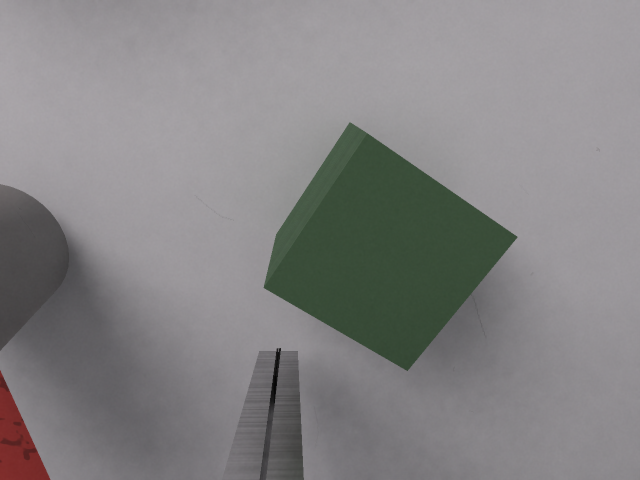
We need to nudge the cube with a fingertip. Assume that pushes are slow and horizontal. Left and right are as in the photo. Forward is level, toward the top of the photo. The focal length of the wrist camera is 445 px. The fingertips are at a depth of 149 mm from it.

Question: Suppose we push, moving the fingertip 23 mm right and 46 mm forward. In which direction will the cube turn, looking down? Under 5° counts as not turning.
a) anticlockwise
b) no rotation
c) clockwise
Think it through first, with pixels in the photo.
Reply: The push goes from (279, 363) to (350, 231).
In the photo, it goes mostly up.
The center of mass is at (376, 235). Projected to the push's height, it's at (374, 231).
The push's line passes left of the center of mass.
Pushing up, left of the center of mass, turns it clockwise.
Answer: c
